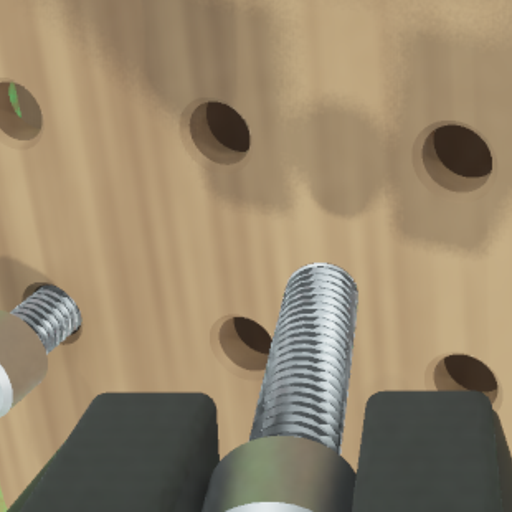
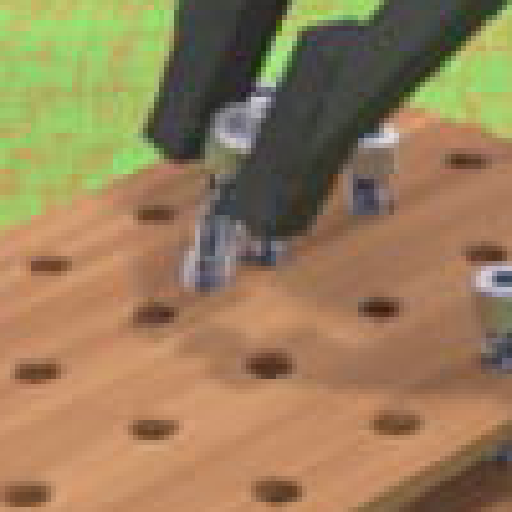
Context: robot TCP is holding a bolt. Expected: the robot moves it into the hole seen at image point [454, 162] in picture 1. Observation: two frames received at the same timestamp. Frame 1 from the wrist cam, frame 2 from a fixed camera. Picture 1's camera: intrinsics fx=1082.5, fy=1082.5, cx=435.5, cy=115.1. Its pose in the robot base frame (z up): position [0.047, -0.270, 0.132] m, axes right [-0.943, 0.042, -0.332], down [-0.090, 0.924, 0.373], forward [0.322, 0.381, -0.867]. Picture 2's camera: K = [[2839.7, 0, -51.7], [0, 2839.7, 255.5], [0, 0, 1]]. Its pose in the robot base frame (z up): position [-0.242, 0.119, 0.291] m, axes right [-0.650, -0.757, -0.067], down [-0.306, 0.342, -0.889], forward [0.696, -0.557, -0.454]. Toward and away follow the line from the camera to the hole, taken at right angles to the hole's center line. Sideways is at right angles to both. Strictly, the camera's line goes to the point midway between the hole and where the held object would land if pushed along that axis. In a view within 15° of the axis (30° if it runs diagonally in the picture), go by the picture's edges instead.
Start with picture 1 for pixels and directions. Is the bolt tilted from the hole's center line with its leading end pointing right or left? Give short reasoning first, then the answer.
Leading end at [322, 292]
30 mm back along its center line: [286, 497]
If it were straight, that would be at [166, 482]
The difference has a component of 102.5 px right
At about 12.42 px/mm, that's 102.5 / 12.42 = 8.3 mm
Its back end leans asin(8.3 / 30) = 16° that way, so its leading end points left
Answer: left
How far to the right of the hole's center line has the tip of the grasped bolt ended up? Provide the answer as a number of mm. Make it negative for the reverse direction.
-2.4
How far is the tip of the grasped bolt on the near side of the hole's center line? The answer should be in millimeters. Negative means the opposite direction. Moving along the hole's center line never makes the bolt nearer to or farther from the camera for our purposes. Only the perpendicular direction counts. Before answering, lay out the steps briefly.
Picture 1: leading end at [322, 292], hole at [454, 162]
Picture 2: leading end at [203, 280], hole at [270, 364]
Let g be the gap along the axis, d the offset away from picture 1's camera, and s the offset to the right in picture 1
s ≈ -2.4 mm
In picture 1 it looks 19.4 mm out along the axis: 0.52 g + 0.86 d + 0.02 s = 19.4
In picture 2 it looks 15.9 mm out along the axis: 0.87 g - 0.08 d - 0.49 s = 15.9
Solving: g = 18.0 mm, d = 11.7 mm
Answer: -11.7
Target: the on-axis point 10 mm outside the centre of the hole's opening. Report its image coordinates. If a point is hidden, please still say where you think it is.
[424, 201]
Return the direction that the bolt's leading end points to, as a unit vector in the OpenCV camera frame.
[0.00, -0.40, 0.92]
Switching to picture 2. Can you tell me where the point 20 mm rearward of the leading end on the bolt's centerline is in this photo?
[225, 200]
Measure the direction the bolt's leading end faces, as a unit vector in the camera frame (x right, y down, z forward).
[-0.14, 0.73, 0.67]
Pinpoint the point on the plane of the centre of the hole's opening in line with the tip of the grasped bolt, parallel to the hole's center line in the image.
[206, 364]
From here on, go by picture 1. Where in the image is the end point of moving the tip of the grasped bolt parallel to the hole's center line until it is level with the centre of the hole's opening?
[385, 215]
